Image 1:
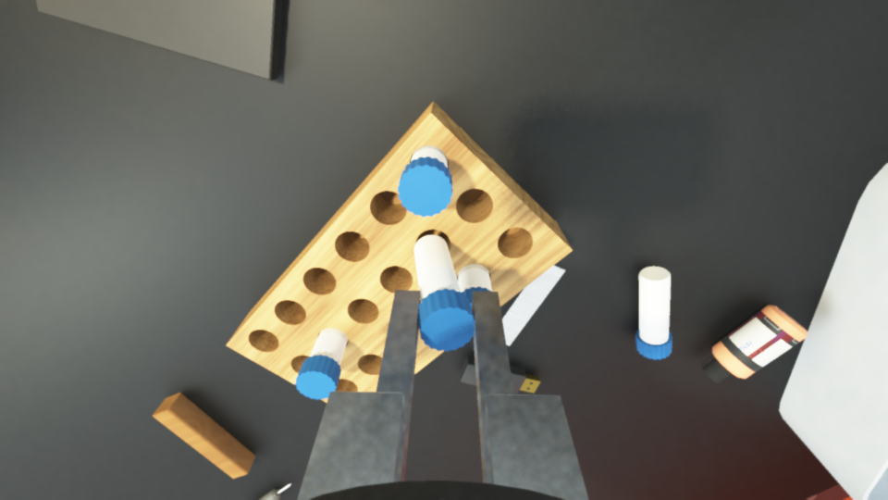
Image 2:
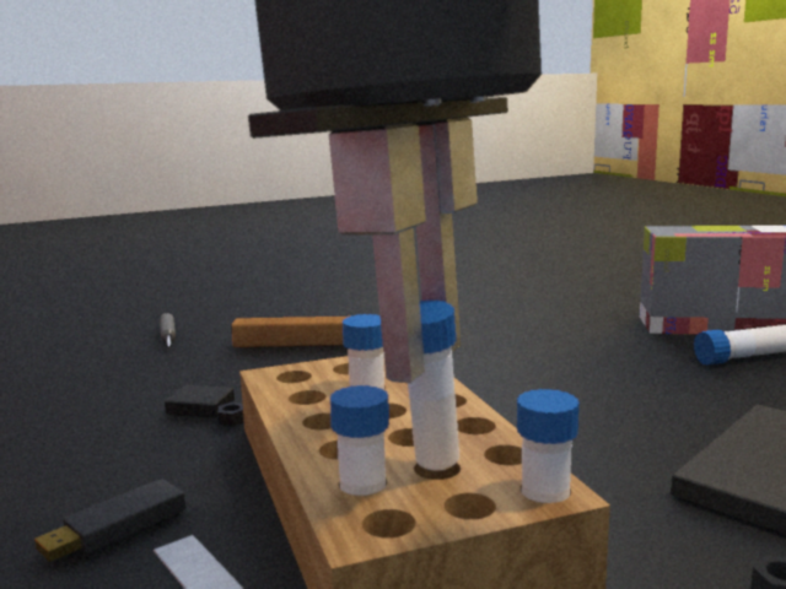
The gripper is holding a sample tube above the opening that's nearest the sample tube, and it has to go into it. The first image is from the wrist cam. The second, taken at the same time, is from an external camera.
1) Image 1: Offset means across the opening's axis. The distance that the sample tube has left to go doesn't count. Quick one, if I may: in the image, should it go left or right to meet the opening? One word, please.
right
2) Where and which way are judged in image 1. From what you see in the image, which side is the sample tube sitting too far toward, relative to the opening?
The left
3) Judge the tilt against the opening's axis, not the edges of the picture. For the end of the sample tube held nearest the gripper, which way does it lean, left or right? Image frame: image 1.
right
